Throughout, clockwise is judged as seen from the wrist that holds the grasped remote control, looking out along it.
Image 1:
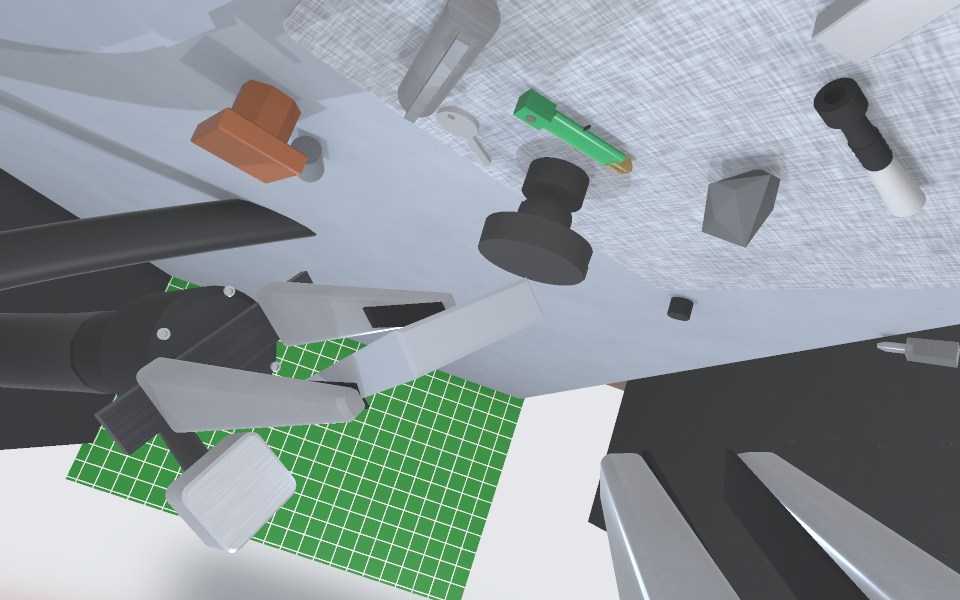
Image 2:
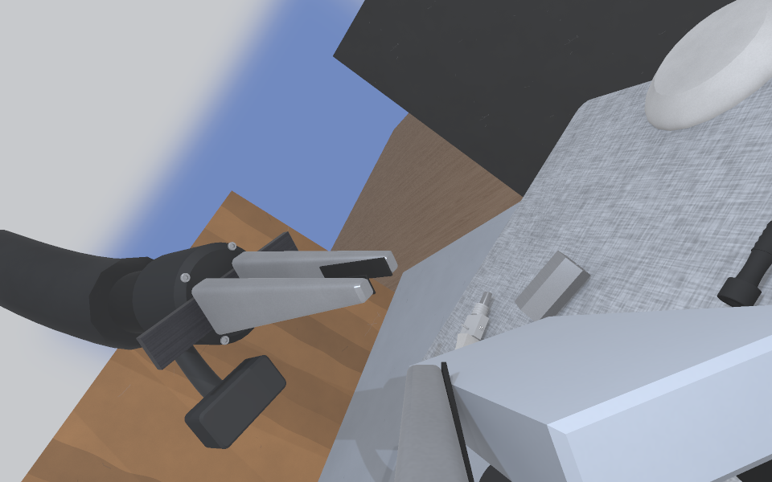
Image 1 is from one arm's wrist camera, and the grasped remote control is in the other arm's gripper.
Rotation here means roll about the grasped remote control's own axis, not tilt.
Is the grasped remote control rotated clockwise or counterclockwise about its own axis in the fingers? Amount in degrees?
18° counterclockwise
